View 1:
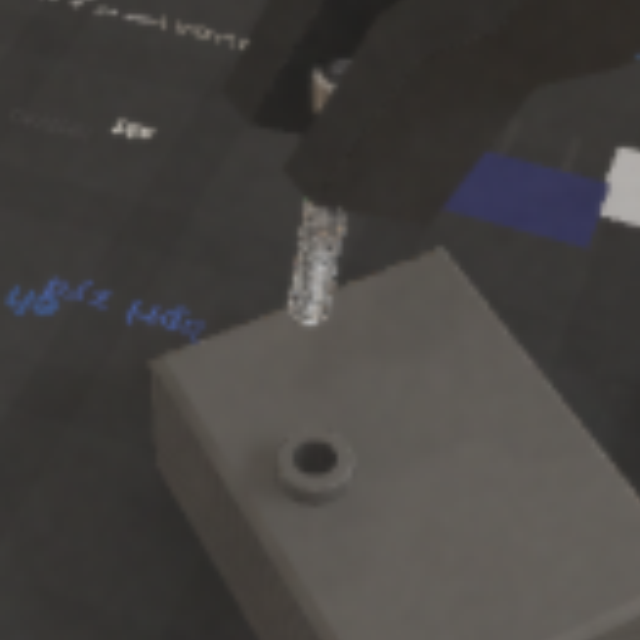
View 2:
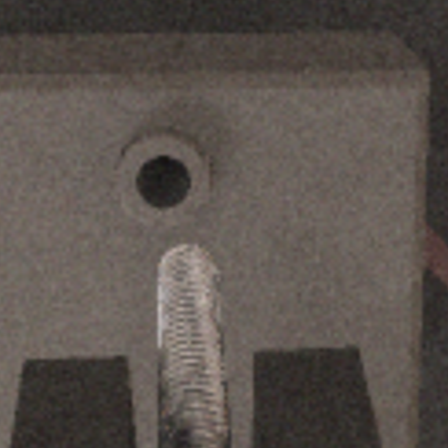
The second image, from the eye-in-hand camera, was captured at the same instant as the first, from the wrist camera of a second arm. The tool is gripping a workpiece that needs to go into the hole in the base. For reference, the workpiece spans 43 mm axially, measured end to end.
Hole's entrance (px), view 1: [314, 457]
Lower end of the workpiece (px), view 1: [308, 311]
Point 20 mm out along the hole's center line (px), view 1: [316, 371]
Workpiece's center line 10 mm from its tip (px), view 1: [317, 260]
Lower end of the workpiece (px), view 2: [187, 269]
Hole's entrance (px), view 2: [163, 182]
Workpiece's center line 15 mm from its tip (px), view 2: [190, 350]
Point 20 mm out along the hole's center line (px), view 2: [162, 237]
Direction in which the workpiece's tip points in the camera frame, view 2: [-0.02, -0.33, 0.94]
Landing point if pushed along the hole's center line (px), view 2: [184, 181]
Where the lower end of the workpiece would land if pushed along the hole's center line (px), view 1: [306, 446]
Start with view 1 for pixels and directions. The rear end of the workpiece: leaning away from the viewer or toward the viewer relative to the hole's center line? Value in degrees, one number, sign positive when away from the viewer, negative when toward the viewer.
4
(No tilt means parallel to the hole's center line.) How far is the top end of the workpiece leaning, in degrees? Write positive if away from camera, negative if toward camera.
+4°
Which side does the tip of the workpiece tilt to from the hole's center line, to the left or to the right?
Left
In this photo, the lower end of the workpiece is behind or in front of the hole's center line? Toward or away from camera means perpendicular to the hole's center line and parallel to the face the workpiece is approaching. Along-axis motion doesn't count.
Behind
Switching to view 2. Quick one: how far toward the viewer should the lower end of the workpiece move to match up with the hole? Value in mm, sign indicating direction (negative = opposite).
-0.1
